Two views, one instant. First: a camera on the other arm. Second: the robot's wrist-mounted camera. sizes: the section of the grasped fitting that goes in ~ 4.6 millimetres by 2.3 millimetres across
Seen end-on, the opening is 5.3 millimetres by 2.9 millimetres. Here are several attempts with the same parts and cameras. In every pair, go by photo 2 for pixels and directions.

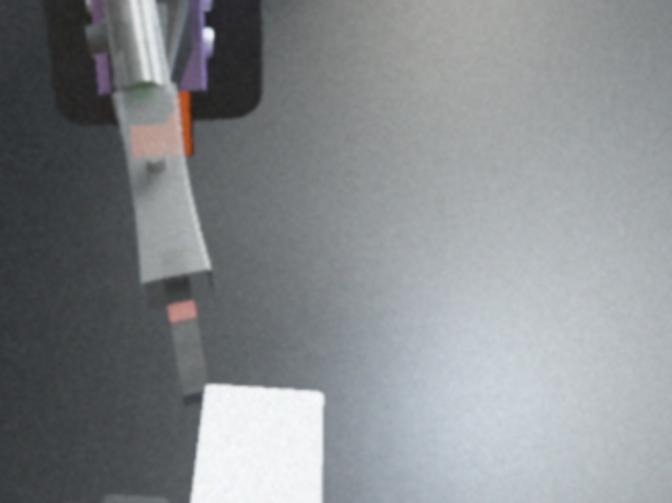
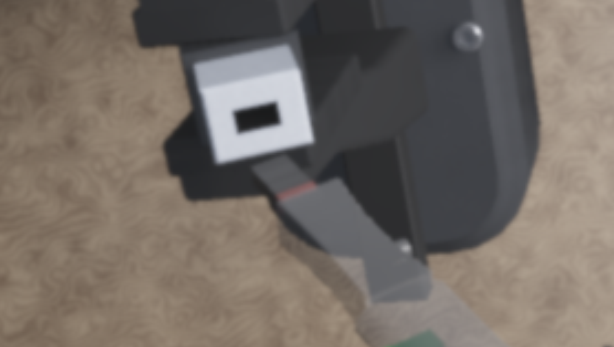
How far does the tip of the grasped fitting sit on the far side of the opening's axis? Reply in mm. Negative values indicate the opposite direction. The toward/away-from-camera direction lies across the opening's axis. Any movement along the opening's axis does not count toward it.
5.7
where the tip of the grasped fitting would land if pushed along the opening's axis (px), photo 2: (266, 162)
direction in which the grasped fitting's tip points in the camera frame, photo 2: [-0.56, -0.47, 0.69]

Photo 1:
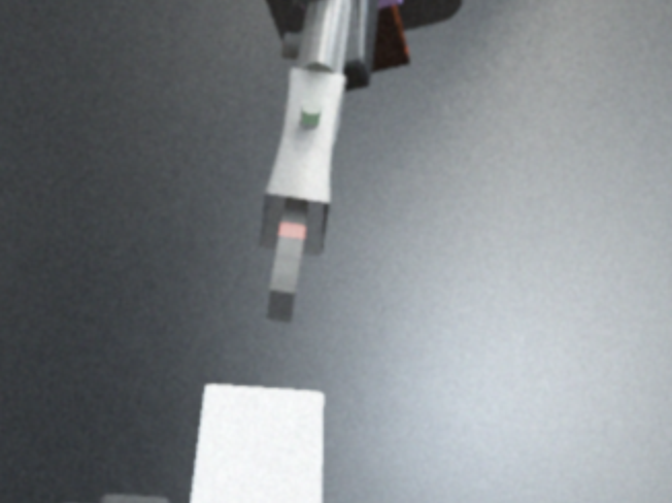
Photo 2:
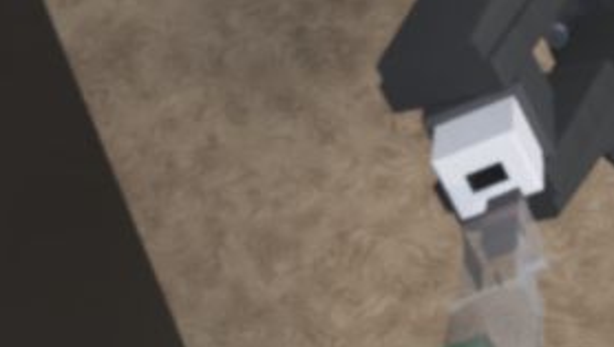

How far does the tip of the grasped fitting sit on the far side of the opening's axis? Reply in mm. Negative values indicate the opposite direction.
-2.3

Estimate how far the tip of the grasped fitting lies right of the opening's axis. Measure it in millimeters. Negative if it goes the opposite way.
2.6
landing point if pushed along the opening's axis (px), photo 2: (507, 162)
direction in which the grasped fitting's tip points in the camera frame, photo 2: [0.07, -0.36, 0.93]

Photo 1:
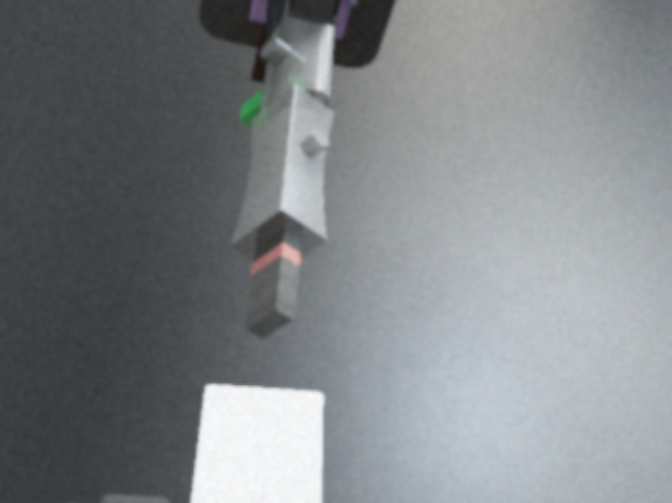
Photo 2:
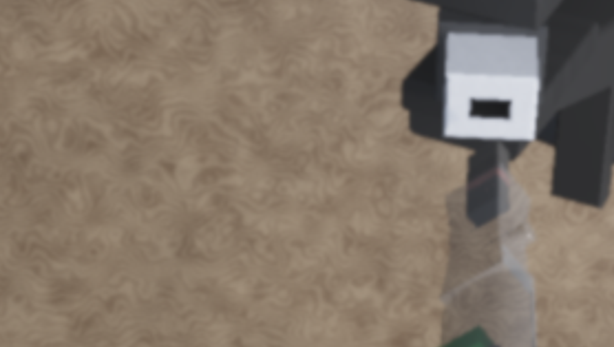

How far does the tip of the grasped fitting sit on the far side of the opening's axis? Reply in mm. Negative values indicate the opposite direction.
0.0

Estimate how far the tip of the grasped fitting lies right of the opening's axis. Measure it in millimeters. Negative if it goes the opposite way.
-0.3
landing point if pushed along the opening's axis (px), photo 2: (487, 108)
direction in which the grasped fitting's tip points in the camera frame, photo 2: [0.02, -0.50, 0.87]
